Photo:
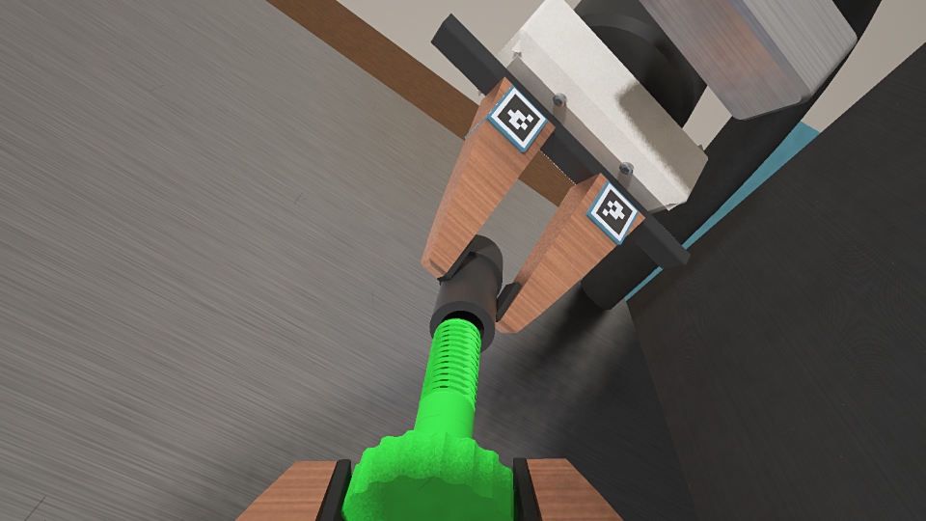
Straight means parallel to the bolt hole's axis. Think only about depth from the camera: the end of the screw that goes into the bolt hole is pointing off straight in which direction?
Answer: Toward the camera

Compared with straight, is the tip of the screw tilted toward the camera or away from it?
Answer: The tip is tilted 4° toward the camera.

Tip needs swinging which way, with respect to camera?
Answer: Away from the camera.

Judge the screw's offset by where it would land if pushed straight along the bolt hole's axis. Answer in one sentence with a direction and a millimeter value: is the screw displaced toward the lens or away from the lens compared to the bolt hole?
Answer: It is displaced 7.2 mm toward the lens.

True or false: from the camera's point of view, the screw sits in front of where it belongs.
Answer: True
